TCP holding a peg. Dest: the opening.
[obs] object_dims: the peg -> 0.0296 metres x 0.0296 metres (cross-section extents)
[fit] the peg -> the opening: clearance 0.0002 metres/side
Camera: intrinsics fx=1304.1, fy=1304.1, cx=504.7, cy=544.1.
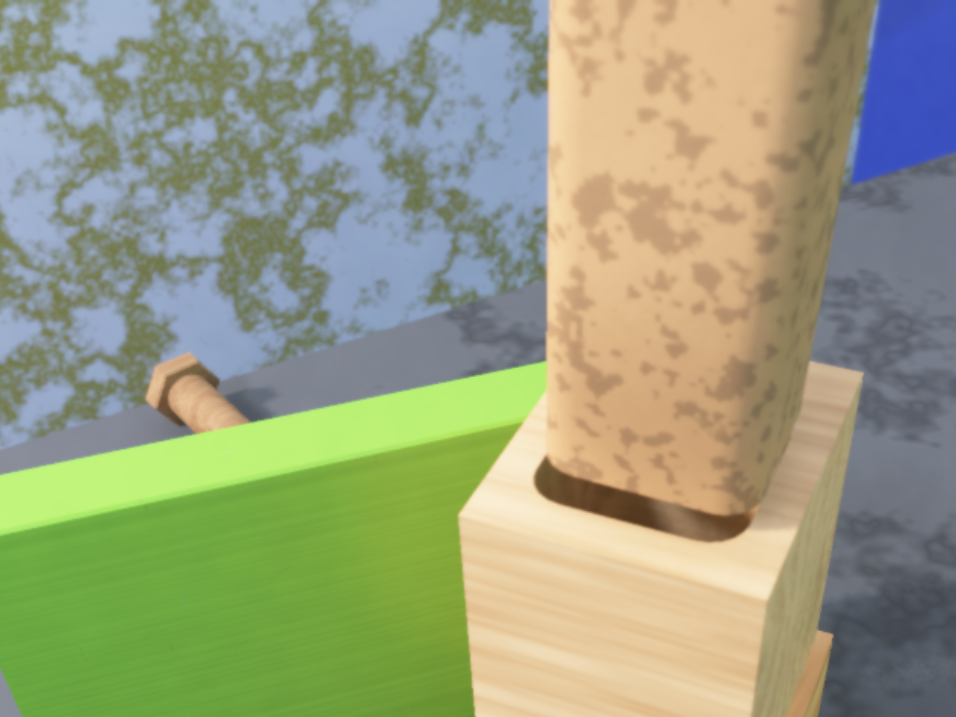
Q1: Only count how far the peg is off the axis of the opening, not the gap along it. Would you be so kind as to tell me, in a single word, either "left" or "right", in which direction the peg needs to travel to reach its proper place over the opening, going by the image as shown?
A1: left
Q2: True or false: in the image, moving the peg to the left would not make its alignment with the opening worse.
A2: True
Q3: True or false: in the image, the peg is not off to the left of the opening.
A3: True
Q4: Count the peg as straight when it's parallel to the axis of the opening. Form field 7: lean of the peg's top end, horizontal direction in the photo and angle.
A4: Right, 1.5°
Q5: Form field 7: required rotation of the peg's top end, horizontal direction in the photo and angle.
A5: Left, 1.5°
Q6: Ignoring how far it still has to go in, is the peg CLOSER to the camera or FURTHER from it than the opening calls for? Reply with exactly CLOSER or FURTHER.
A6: FURTHER
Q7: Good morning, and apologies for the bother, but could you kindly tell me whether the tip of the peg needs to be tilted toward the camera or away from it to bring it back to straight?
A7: Toward
